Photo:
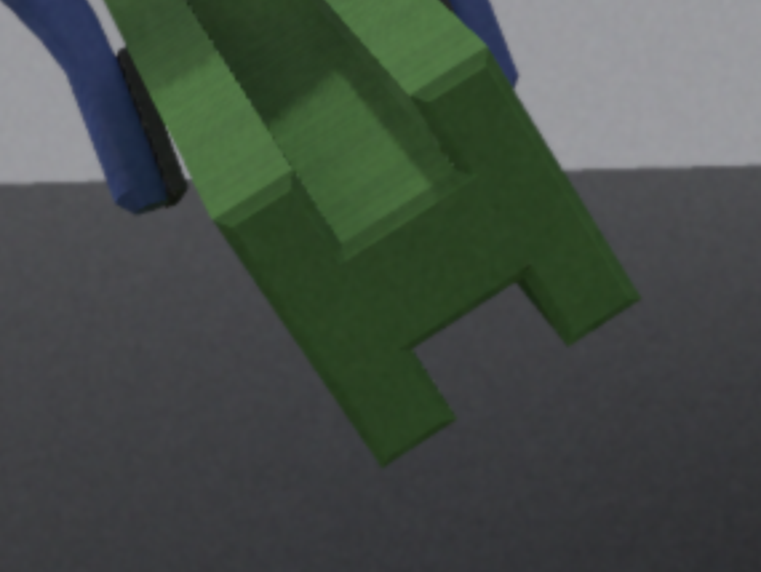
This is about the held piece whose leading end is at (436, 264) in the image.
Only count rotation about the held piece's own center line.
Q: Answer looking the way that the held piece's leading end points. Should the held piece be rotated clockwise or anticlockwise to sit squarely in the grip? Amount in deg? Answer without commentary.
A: Anticlockwise, 20°

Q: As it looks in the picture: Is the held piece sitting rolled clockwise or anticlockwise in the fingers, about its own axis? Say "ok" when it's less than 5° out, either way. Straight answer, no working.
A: Anticlockwise

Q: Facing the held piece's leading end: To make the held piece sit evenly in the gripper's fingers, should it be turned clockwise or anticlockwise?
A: Clockwise

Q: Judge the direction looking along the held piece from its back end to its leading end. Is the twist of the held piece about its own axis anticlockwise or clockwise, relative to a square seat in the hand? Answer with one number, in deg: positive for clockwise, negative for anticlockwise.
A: 20
